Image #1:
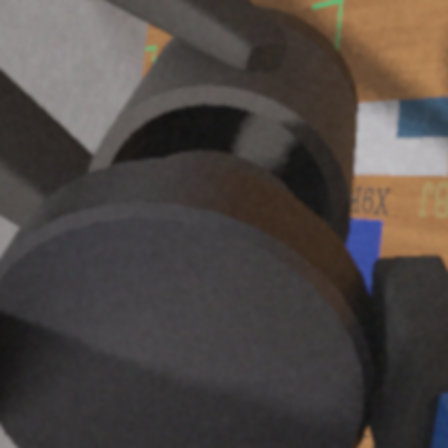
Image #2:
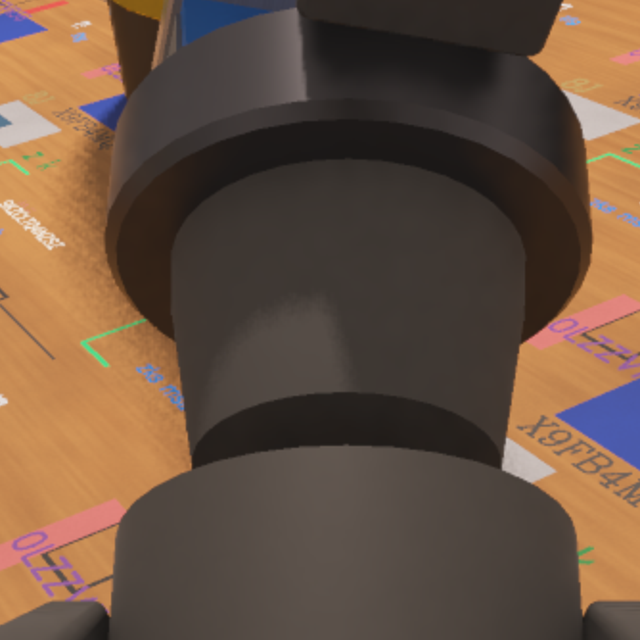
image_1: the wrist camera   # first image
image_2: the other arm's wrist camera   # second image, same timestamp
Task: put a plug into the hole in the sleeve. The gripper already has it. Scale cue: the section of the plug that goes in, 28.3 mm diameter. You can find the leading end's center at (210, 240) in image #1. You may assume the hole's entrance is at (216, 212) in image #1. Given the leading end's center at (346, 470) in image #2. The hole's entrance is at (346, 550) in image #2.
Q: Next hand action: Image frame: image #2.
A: It's lined up and straight, so push it straight in.
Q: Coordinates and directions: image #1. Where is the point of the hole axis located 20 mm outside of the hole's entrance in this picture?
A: (186, 297)
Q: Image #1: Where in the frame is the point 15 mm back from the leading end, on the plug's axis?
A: (189, 310)
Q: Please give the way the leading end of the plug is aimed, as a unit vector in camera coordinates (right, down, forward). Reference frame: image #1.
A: [0.19, -0.48, 0.86]
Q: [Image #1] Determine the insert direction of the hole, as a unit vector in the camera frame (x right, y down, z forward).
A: [0.20, -0.47, 0.86]
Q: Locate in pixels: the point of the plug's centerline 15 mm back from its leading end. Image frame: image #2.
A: (348, 303)
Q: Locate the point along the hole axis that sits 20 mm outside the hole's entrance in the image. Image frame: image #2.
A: (346, 319)
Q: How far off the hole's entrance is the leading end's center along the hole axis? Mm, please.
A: 6.9 mm
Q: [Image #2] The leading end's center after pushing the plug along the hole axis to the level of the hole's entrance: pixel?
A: (346, 553)
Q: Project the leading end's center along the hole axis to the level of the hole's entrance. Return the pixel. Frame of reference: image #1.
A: (219, 213)
